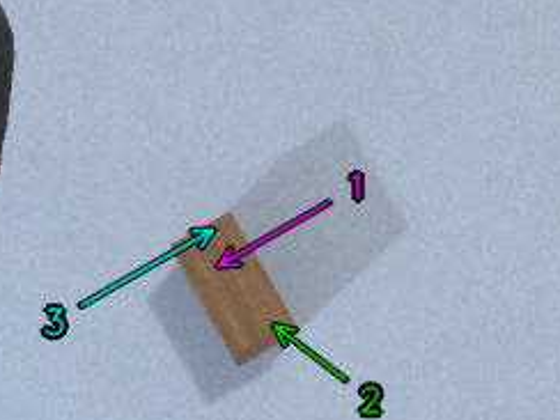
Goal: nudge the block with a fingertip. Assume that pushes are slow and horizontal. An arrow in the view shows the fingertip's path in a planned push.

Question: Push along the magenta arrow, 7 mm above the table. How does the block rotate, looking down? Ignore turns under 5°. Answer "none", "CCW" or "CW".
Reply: CCW
